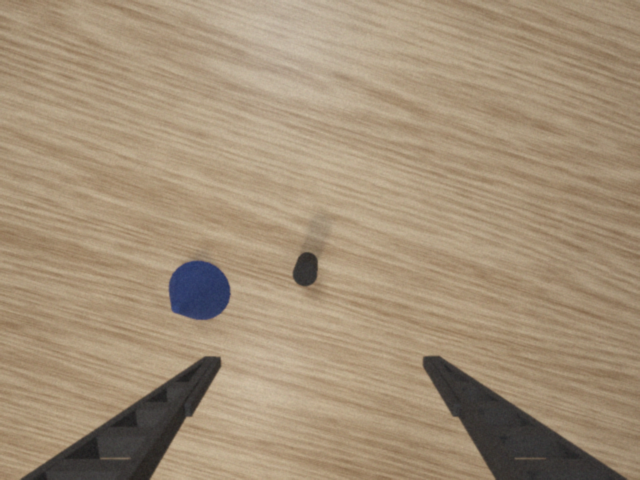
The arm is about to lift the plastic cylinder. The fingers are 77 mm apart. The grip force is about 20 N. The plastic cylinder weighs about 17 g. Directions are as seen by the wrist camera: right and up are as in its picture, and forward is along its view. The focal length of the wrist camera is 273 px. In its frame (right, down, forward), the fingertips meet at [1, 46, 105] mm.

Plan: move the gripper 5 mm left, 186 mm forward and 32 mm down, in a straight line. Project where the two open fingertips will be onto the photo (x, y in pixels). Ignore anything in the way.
[280, 313] and [352, 313]

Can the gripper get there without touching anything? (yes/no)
yes

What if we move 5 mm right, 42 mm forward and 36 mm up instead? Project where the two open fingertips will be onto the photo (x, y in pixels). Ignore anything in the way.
[258, 259] and [402, 259]

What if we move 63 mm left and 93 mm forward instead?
[180, 304] and [287, 304]

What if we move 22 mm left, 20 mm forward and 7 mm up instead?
[190, 327] and [358, 326]

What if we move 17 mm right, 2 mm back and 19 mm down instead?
[265, 412] and [468, 412]
